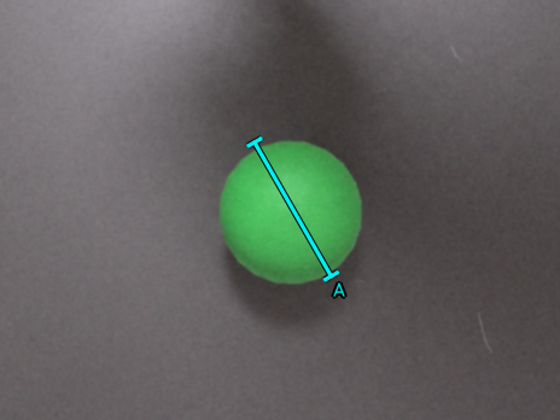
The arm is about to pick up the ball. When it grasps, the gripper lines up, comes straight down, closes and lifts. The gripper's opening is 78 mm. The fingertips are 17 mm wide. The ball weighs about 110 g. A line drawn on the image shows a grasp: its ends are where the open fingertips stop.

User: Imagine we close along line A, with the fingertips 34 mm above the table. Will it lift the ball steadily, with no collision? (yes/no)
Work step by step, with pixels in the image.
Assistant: Open fingertips: (254, 142) and (331, 276)
Way in: clear.
The fingers overlap it by 38 mm from their tips.
Width at the pads: 71 mm
Once gripped, the pads press on it head-on.
Weight: about 110 g
Center of mass: (290, 212), 2 mm horizontally from the middle of where it's gripped
The pads can hold that.
Answer: yes
